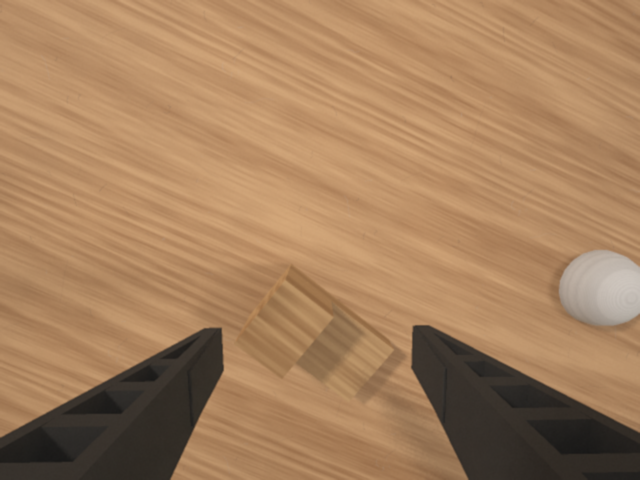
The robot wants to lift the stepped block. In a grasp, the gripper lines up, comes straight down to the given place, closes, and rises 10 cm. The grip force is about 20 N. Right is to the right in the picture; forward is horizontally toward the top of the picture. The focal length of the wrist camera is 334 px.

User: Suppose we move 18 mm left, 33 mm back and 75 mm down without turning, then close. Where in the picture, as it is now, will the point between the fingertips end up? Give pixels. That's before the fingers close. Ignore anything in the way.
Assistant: (285, 344)

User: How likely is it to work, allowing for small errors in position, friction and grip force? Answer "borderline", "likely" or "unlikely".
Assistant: borderline

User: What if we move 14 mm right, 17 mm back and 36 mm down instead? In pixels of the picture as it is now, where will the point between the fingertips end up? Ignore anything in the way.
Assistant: (348, 348)

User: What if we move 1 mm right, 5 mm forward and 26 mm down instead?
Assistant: (319, 307)

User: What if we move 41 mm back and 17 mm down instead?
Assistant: (317, 426)

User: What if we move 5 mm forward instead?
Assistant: (317, 333)
